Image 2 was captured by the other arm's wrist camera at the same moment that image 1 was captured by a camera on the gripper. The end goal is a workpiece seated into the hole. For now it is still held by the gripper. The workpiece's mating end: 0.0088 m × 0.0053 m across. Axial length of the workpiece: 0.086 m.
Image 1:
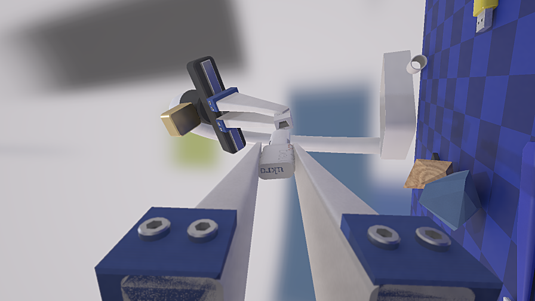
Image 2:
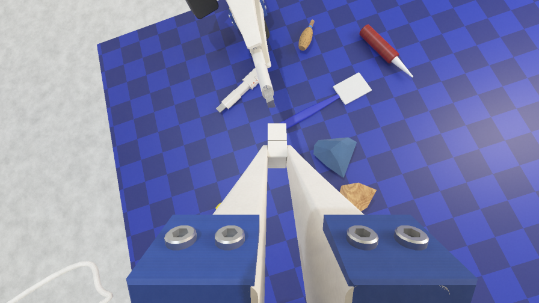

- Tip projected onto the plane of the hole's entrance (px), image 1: [281, 121]
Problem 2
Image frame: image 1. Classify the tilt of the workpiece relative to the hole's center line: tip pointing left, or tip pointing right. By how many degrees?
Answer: Right, 2 deg
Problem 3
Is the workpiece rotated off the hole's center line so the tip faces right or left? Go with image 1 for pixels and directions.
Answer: Right
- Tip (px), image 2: [271, 104]
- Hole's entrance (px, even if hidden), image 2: [276, 130]
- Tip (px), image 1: [281, 131]
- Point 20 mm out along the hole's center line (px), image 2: [276, 107]
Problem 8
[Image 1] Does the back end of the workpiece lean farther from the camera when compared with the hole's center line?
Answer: No
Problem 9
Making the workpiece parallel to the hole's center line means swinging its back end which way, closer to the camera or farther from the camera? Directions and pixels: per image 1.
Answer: Farther
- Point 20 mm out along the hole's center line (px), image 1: [283, 133]
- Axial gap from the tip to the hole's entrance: 21 mm
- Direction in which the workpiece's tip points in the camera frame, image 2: [0.20, 0.84, -0.50]
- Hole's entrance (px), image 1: [283, 124]
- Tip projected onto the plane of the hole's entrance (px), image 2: [271, 129]
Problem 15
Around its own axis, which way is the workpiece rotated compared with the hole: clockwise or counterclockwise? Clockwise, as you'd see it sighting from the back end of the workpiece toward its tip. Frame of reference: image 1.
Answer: Clockwise
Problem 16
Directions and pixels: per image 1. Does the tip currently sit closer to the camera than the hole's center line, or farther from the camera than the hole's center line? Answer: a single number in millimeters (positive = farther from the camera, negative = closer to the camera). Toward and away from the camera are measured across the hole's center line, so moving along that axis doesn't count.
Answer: -3
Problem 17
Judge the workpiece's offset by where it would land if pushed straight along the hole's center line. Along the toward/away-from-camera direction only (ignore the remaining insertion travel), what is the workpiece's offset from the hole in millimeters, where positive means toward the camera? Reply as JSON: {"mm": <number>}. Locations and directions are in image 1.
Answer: {"mm": 3}
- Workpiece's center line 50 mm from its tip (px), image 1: [278, 149]
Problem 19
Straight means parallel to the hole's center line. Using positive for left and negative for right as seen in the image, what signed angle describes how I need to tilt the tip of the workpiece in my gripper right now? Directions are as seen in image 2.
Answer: 12°
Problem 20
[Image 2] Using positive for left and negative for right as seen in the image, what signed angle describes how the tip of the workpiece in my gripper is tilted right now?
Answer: -12°
